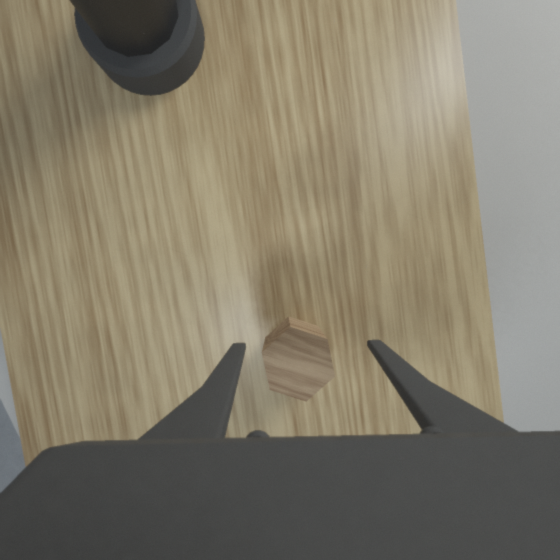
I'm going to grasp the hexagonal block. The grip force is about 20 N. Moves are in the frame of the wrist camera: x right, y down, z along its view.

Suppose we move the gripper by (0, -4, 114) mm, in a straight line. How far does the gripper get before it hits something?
About 80 mm

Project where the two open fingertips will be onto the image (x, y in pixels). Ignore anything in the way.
(263, 308) and (321, 306)
